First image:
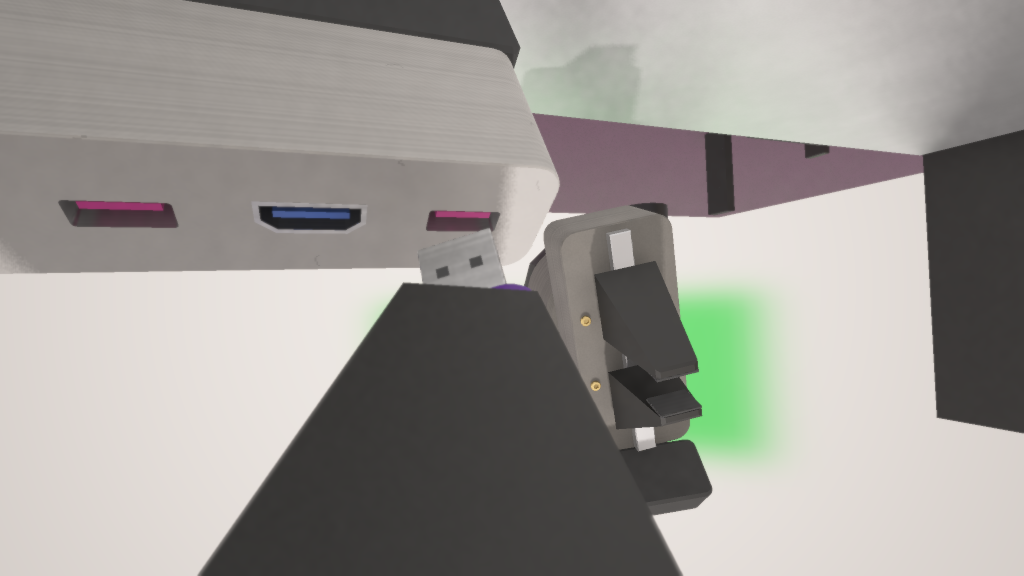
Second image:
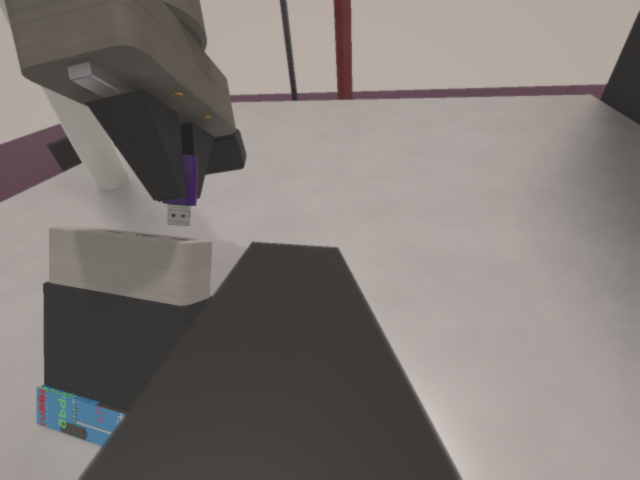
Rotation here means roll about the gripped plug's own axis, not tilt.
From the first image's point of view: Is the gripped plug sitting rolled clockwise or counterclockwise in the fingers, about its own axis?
counterclockwise
